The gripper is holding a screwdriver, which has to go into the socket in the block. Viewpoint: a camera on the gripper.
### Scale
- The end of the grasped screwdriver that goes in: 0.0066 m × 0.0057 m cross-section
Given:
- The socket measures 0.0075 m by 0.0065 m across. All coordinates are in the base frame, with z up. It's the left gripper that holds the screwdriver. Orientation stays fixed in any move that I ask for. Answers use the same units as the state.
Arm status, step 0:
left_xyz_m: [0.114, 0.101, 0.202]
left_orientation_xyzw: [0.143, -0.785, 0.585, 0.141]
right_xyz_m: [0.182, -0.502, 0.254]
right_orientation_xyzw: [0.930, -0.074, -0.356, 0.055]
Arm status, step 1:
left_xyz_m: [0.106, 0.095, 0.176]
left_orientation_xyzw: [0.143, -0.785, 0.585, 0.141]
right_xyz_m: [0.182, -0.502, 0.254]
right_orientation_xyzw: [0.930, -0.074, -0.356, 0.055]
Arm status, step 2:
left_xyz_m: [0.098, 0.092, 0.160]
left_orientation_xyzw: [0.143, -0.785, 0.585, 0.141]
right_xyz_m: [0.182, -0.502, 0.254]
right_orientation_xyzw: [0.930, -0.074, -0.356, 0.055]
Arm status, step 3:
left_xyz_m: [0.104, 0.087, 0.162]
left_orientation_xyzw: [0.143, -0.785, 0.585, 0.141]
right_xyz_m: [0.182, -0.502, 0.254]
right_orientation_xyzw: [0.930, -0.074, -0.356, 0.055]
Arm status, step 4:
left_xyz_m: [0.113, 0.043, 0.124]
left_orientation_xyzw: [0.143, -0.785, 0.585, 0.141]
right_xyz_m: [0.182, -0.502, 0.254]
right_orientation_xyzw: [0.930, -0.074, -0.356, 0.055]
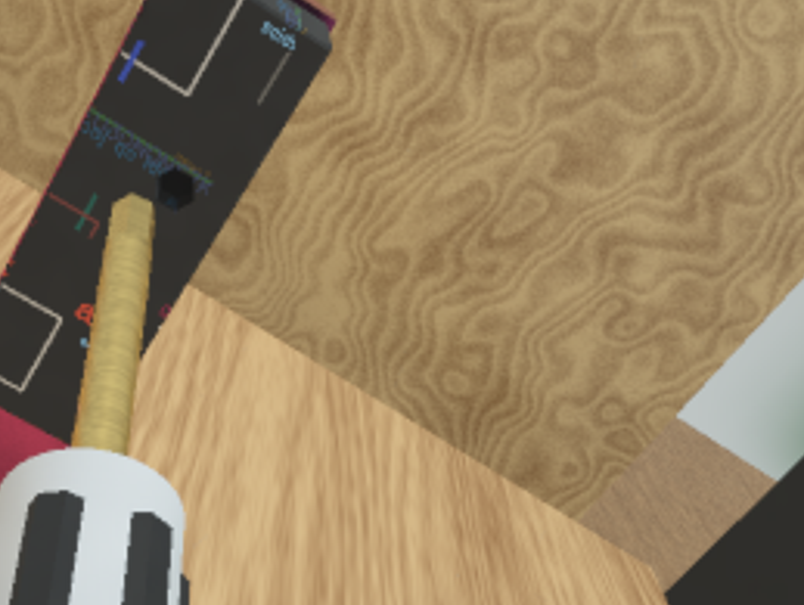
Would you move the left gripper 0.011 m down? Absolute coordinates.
[0.113, 0.043, 0.113]

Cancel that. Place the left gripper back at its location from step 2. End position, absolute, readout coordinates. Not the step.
[0.098, 0.092, 0.160]
